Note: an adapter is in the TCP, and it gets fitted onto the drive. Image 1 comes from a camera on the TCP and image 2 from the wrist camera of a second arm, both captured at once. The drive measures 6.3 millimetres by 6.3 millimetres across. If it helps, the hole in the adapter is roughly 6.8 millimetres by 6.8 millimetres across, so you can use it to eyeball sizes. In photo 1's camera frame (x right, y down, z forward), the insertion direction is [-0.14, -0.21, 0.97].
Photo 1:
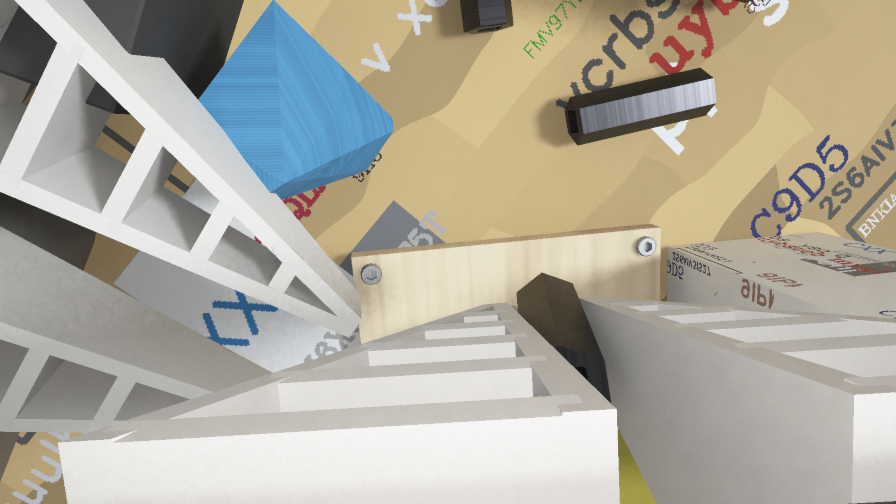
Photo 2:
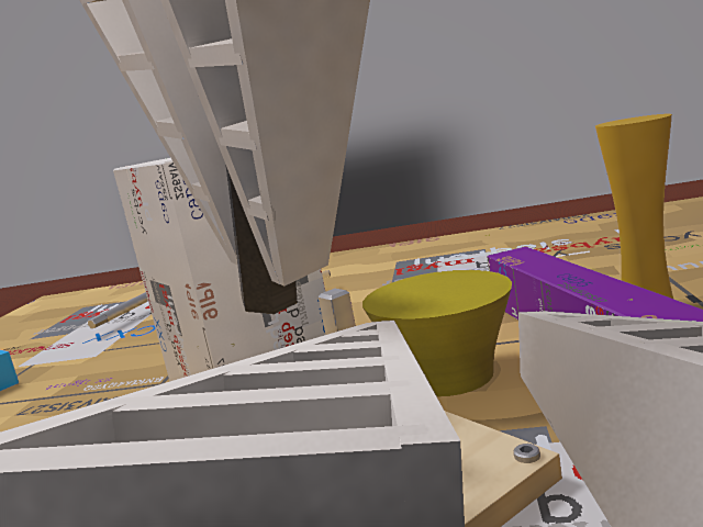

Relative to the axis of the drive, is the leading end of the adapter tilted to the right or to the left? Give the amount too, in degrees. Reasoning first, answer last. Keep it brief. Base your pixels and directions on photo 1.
Leading end at (546, 302)
20 mm back along its center line: (554, 335)
If it were straight, that would be at (578, 333)
The difference has a component of 22.9 px to the left
At about 5.01 px/mm, that's 22.9 / 5.01 = 4.6 mm
Its tail end leans asin(4.6 / 20) = 13° that way, so its leading end points to the right
Final answer: Right, 13°
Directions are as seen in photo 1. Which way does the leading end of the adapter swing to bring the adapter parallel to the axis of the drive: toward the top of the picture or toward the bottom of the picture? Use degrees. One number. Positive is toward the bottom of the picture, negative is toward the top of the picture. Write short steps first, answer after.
Leading end at (546, 302)
20 mm back along its center line: (554, 335)
If it were straight, that would be at (578, 333)
The difference has a component of 1.8 px toward the bottom of the picture
At about 4.92 px/mm, that's 1.8 / 4.92 = 0.4 mm
Its tail end leans asin(0.4 / 20) = 1° that way, so its leading end points toward the top of the picture
Final answer: 1
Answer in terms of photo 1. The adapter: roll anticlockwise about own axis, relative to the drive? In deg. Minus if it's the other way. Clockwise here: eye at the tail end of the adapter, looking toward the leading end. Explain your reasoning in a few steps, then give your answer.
Across its leading end, its midline runs from (519, 307) to (575, 298)
Matched to the drive, that would run from (518, 303) to (575, 301)
So it's rolled about 8° anticlockwise
Final answer: 8
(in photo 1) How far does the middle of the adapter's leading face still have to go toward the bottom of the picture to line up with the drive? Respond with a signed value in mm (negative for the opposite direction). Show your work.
Leading end at (546, 302), drive at (549, 374)
Gap along the axis ≈ 3.9 mm
Pushed straight on, it lands at (541, 297)
Its miss has a component of 77.7 px toward the top of the picture
Scale that way ≈ 3.99 px/mm
Offset = 77.7 / 3.99 = 19.5 mm
Final answer: 19.5
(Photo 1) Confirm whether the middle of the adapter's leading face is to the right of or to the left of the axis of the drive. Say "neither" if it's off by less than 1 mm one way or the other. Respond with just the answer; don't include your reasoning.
Left
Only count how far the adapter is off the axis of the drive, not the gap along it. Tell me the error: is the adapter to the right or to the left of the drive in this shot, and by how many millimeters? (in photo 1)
To the left, 2.7 millimeters
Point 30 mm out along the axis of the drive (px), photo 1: (598, 441)
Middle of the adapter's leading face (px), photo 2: (269, 301)
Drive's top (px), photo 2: (333, 291)
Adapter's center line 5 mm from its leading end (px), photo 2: (267, 283)
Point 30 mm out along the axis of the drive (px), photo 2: (311, 180)
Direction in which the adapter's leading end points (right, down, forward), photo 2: [0.04, 0.91, 0.40]
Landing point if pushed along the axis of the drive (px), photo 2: (272, 316)
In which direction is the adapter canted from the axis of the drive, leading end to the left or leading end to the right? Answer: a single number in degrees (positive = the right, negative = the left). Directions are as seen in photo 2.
-7
